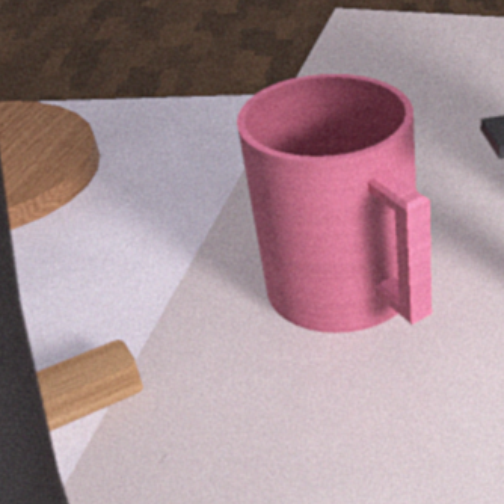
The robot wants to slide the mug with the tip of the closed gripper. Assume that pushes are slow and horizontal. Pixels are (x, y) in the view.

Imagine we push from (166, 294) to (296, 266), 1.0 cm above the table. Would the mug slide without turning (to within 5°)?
No
